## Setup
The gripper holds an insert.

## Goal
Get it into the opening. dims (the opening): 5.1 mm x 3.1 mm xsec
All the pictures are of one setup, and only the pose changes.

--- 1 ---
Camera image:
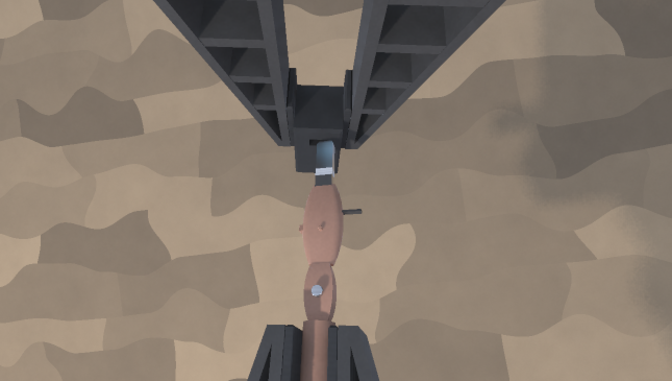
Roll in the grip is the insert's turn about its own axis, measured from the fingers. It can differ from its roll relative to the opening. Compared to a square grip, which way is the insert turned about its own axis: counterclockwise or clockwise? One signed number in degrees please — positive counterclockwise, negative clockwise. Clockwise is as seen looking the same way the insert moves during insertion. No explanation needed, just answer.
0

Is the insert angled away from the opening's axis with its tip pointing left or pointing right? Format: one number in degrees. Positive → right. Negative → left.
0

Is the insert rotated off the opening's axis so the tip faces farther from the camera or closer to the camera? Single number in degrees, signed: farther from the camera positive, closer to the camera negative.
0

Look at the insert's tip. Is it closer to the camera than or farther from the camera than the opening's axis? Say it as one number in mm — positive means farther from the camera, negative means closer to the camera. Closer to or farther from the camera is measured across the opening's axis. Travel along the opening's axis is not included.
-1.8
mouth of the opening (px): [318, 142]
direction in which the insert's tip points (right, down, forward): [0.06, -0.88, 0.48]

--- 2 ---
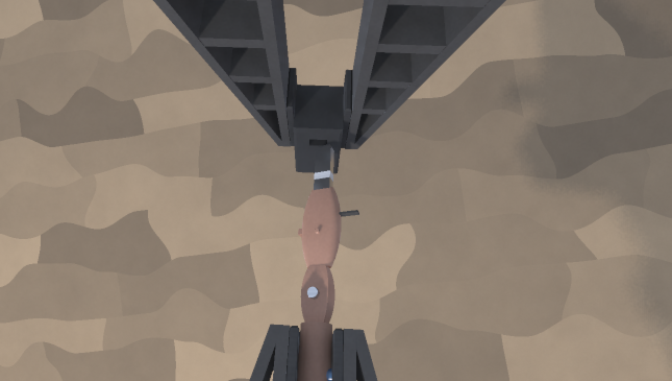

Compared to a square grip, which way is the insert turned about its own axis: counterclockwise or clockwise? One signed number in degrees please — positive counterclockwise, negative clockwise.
23

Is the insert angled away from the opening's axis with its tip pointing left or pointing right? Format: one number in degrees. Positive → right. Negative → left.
0

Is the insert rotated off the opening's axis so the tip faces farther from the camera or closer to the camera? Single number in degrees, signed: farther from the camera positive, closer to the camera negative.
1

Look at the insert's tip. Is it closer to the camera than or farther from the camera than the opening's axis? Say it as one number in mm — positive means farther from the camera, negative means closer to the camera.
-0.1
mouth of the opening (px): [318, 142]
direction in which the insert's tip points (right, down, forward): [0.07, -0.87, 0.49]

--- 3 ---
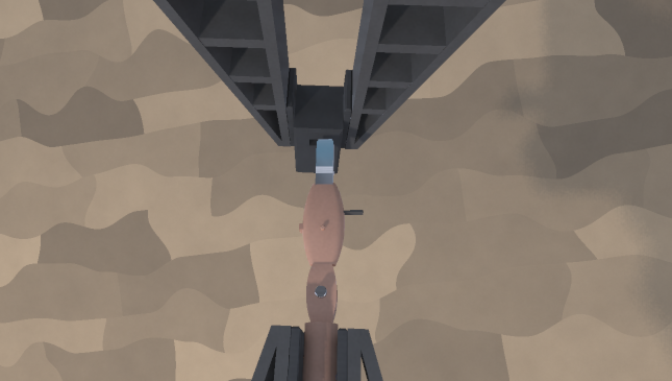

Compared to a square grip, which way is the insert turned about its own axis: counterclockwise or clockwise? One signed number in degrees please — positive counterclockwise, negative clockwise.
0

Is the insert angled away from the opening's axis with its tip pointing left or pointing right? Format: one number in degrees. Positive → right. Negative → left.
-1

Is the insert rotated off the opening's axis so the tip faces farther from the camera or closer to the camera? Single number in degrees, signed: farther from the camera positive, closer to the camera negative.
0

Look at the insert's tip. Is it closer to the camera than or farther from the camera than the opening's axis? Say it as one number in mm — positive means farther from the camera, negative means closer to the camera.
-3.5
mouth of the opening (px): [318, 142]
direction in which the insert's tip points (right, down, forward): [0.04, -0.87, 0.48]

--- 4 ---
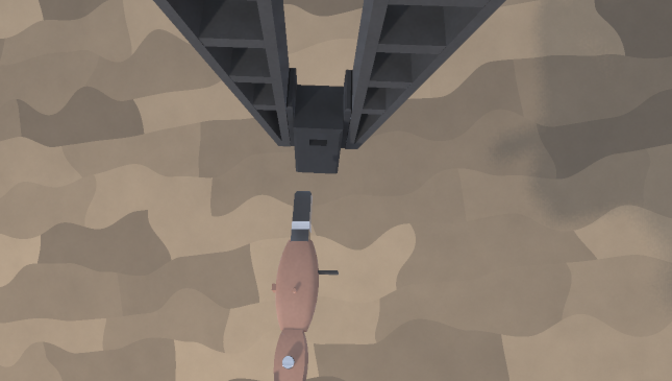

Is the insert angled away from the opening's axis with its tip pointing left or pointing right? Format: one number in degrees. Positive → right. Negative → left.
0

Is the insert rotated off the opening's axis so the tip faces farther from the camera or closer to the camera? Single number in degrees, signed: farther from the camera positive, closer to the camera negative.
0

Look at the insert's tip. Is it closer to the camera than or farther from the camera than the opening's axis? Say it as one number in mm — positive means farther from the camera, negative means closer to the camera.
1.0
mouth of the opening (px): [318, 142]
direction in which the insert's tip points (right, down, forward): [0.06, -0.87, 0.48]

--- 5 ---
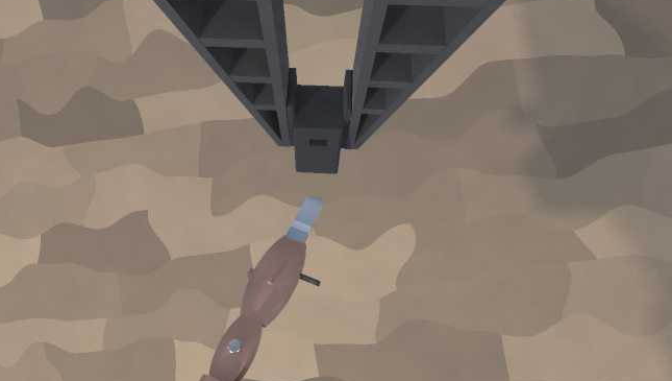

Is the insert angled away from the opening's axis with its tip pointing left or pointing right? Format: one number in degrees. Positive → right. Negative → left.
20

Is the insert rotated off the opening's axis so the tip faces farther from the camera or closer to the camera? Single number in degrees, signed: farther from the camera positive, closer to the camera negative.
13

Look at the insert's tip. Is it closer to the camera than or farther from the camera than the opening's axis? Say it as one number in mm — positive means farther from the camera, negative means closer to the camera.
0.0
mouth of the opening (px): [318, 142]
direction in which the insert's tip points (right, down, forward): [0.39, -0.68, 0.62]

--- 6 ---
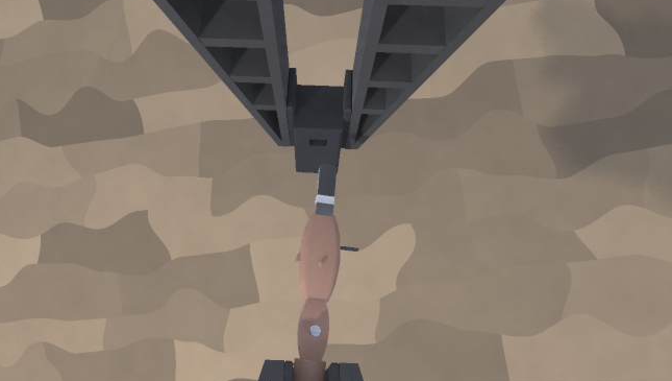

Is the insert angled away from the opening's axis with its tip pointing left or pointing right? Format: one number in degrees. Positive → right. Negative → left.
3

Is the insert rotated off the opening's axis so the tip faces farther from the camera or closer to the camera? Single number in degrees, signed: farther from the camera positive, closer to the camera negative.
-8

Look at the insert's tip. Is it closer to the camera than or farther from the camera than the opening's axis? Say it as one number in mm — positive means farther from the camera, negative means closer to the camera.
-1.9
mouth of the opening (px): [318, 142]
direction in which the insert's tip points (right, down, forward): [0.10, -0.93, 0.36]

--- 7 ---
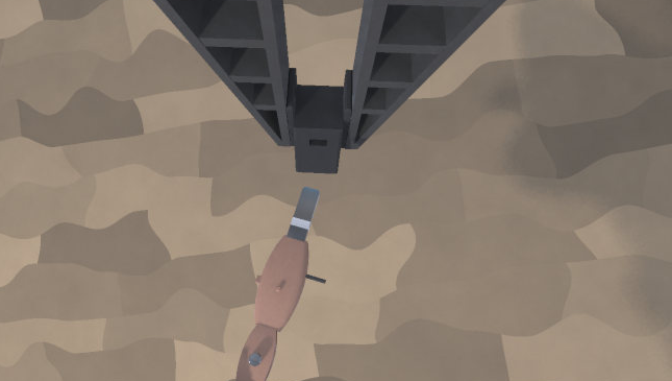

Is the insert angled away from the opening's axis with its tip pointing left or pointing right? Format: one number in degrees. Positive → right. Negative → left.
14

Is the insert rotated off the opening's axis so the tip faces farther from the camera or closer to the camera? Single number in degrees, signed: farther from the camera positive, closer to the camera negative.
-4

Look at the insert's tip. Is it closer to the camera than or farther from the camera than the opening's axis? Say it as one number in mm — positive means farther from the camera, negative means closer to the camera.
-2.8
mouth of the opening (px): [318, 142]
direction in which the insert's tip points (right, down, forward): [0.29, -0.87, 0.41]
